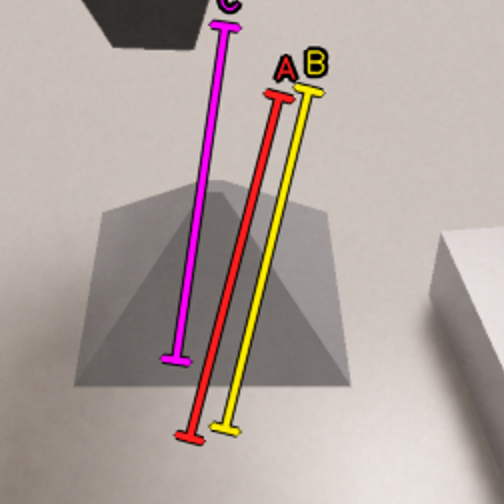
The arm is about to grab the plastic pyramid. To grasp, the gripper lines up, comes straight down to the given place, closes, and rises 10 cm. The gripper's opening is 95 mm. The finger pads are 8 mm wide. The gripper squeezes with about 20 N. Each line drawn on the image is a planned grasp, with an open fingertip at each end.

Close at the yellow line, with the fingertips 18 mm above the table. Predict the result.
It slips out as the fingers close.
